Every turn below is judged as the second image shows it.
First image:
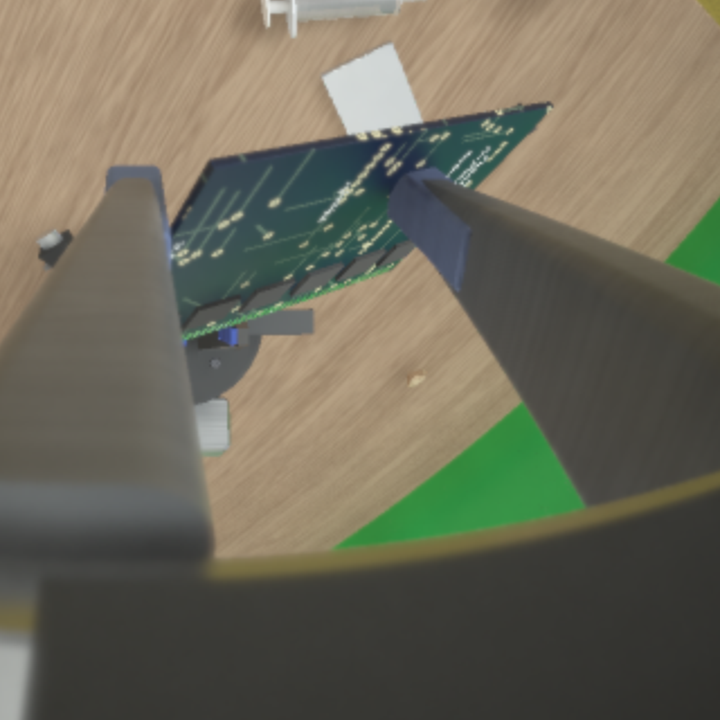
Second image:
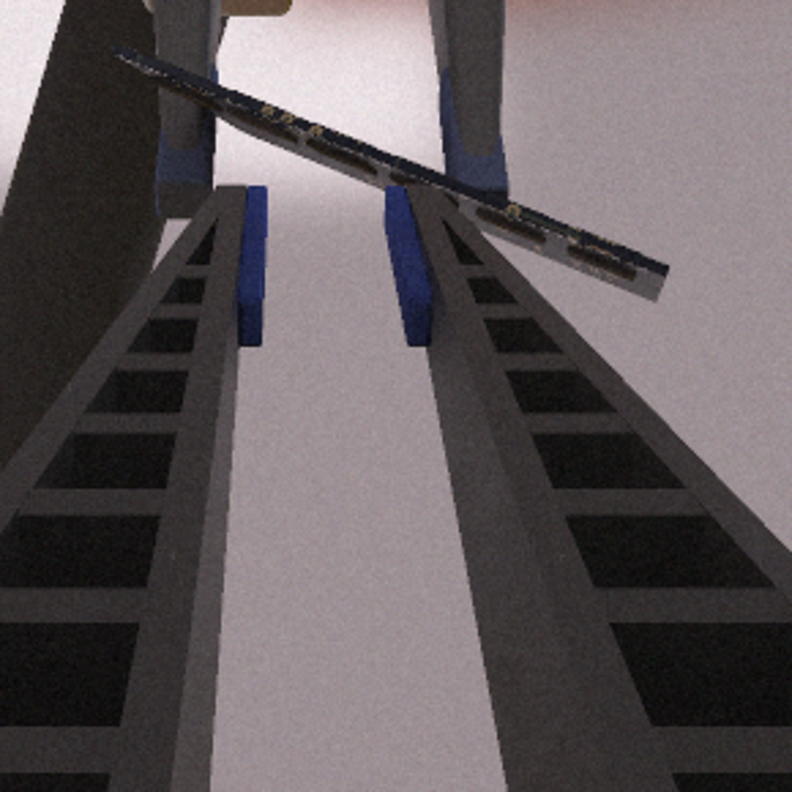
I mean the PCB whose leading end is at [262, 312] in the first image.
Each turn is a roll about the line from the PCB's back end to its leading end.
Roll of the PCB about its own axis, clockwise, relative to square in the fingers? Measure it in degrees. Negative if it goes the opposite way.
23.4
